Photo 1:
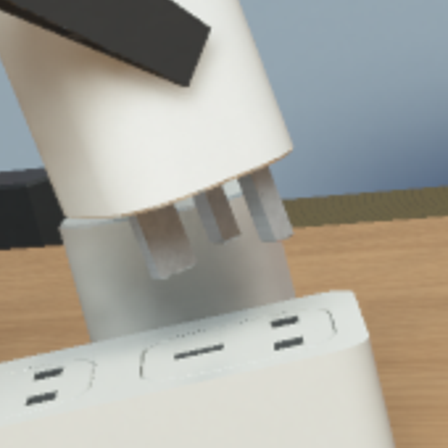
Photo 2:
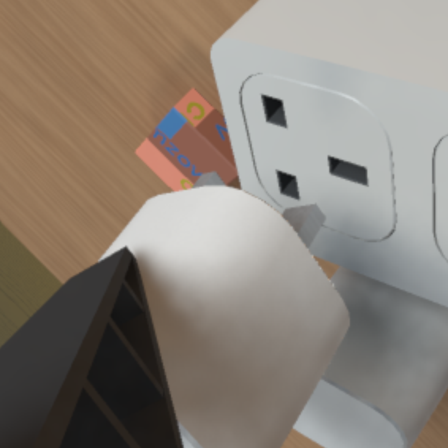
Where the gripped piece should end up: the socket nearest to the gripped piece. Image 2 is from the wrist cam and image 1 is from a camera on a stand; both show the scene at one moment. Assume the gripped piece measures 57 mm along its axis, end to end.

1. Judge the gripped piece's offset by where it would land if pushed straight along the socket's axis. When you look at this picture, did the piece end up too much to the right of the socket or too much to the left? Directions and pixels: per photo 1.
left
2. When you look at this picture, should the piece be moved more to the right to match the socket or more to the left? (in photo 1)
right
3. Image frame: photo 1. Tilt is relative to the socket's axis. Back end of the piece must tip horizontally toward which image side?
Right
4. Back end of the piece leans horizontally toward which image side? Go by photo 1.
Left
